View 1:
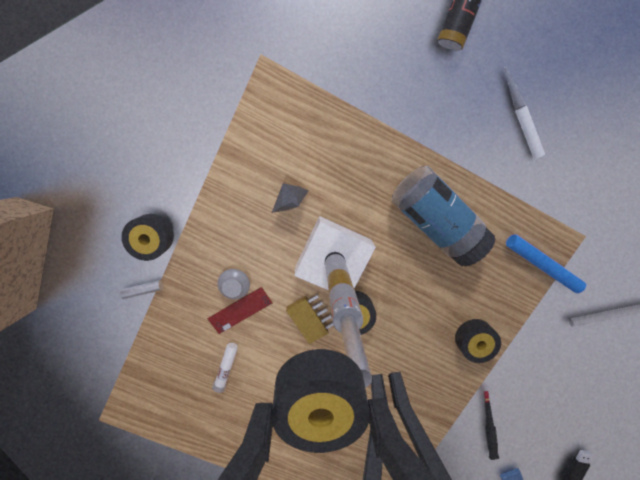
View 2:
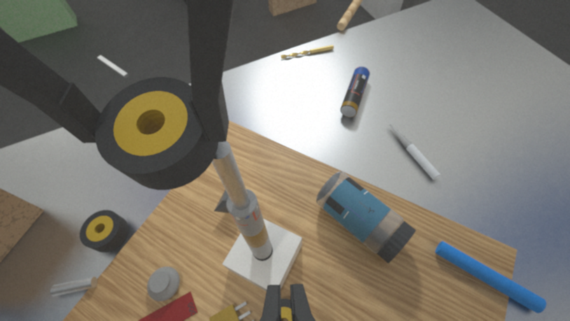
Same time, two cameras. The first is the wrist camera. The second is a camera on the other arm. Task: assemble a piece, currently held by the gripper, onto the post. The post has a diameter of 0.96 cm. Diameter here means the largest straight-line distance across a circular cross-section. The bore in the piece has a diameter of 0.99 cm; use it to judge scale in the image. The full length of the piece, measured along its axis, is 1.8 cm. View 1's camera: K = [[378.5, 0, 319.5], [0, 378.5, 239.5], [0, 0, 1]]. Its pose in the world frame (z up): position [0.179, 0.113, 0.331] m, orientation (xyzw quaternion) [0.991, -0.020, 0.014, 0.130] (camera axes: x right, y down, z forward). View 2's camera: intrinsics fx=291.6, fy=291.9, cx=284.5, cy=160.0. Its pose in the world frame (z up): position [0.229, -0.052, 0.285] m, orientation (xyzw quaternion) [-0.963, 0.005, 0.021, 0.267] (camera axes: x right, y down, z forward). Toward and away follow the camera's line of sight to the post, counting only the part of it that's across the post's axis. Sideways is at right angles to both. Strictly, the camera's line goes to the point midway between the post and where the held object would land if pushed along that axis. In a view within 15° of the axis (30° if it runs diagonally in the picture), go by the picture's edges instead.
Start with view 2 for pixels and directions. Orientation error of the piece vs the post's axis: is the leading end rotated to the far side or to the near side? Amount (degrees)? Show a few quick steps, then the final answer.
Leading end at [171, 145]
10 mm back along its center line: [160, 133]
If it were straight, that would be at [161, 129]
The difference has a component of 2.3 px to the near side
At about 2.05 px/mm, that's 2.3 / 2.05 = 1.1 mm
Its back end leans asin(1.1 / 10) = 6° that way, so its leading end points to the far side
Answer: far side, 6°
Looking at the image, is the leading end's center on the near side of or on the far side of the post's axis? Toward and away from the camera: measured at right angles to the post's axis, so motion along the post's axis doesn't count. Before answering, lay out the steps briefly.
View 2: leading end at [171, 145], post at [218, 149]
View 1: leading end at [319, 383], post at [361, 379]
Let g be the gap along the axis, d the offset away from view 2's camera, and s the offset to the right in view 2
s ≈ -15.1 mm
In view 2 it looks 8.4 mm out along the axis: 0.59 g + 0.8 d + 0.09 s = 8.4
In view 1 it looks -1.7 mm out along the axis: 0.59 g - 0.75 d - 0.3 s = -1.7
Solving: g = 2.6 mm, d = 10.3 mm
Answer: far side
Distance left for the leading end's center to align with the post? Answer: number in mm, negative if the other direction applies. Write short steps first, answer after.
Leading end at [171, 145], post at [218, 149]
Gap along the axis ≈ 2.6 mm
Pushed straight on, it lands at [174, 148]
Its miss has a component of 38.5 px left
Scale that way ≈ 2.56 px/mm
Offset = 38.5 / 2.56 = 15.0 mm
Answer: -15.0
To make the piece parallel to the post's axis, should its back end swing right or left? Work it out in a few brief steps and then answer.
Leading end at [171, 145]
10 mm back along its center line: [160, 133]
If it were straight, that would be at [161, 129]
The difference has a component of 2.2 px left
At about 2.87 px/mm, that's 2.2 / 2.87 = 0.8 mm
Its back end leans asin(0.8 / 10) = 5° that way, so its leading end points right
Answer: right
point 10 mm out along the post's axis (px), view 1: [364, 394]
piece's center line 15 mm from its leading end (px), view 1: [320, 411]
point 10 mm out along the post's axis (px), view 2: [212, 134]
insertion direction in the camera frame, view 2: [0.04, 0.51, 0.86]
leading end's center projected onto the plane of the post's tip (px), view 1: [319, 379]
